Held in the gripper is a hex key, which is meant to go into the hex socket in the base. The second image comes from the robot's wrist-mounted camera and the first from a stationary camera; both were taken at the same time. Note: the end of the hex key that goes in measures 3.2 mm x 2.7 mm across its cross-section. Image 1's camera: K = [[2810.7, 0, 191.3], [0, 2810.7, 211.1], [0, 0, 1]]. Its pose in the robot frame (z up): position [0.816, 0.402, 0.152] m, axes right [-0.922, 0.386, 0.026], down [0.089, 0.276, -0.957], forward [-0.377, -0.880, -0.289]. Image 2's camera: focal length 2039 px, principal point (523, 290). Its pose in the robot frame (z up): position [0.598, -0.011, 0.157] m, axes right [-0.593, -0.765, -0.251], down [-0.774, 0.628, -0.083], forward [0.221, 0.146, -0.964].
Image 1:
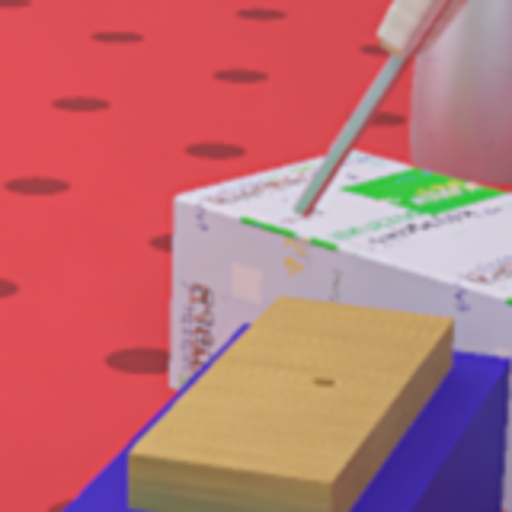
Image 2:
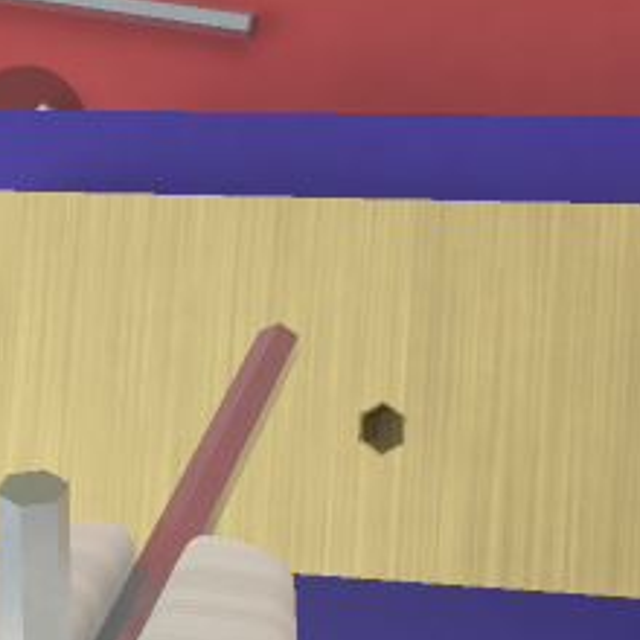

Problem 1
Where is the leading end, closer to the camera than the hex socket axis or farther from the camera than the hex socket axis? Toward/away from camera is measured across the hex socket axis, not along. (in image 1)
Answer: Farther
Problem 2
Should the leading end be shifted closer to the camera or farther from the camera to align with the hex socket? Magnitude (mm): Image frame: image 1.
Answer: 2.6 mm closer
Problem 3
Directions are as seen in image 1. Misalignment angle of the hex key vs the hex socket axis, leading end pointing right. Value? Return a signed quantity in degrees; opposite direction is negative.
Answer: -30
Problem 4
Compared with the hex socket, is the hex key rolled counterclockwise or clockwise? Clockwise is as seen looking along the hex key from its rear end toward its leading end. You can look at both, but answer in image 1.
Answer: Clockwise
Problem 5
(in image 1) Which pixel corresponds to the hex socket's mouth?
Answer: (325, 381)
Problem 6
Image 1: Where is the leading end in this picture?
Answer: (299, 213)
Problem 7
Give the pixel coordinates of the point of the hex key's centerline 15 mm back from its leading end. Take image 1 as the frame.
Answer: (351, 134)
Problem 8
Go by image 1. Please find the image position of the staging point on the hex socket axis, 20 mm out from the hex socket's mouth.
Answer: (330, 260)
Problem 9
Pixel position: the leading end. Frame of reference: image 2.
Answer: (279, 342)
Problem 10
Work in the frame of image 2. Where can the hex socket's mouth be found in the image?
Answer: (381, 429)
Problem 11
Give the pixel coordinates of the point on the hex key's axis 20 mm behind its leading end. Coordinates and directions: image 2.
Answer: (205, 488)
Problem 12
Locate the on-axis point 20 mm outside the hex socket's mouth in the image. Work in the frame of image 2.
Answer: (292, 424)
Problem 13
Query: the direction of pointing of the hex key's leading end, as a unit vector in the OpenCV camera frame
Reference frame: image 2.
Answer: [0.11, -0.41, 0.90]
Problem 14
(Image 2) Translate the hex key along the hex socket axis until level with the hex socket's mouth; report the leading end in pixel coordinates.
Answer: (399, 361)
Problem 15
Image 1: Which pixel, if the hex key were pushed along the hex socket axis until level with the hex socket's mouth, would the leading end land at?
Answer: (293, 374)
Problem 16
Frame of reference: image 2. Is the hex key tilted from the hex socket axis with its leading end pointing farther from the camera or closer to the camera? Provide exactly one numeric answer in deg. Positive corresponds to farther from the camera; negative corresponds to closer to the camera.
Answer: 11
